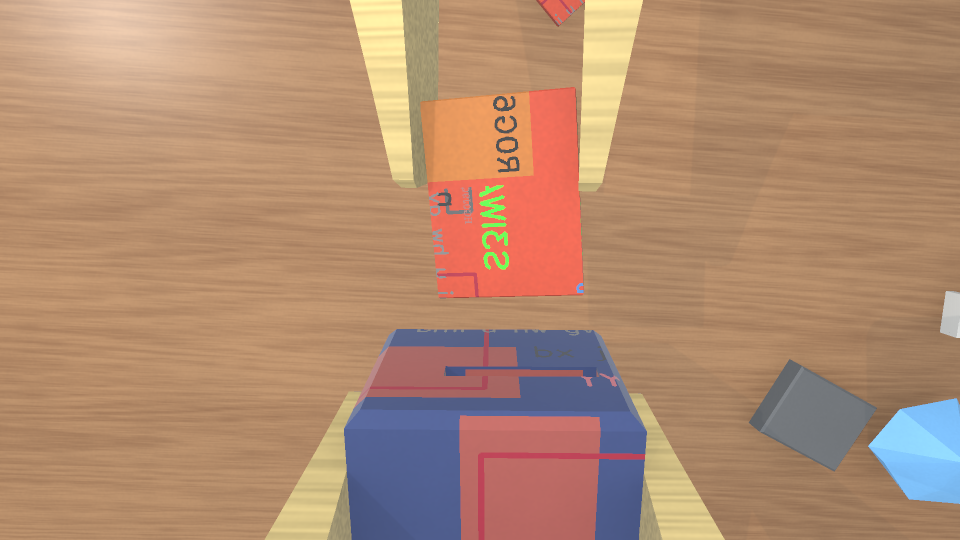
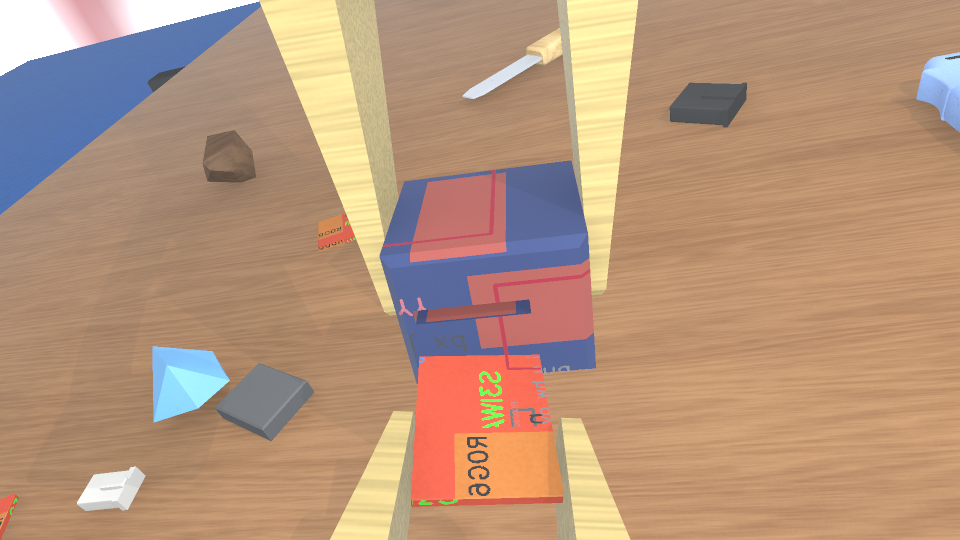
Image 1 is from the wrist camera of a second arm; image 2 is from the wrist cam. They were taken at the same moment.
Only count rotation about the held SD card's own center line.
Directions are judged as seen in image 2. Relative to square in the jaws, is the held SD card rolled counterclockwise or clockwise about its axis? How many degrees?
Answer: 0 degrees
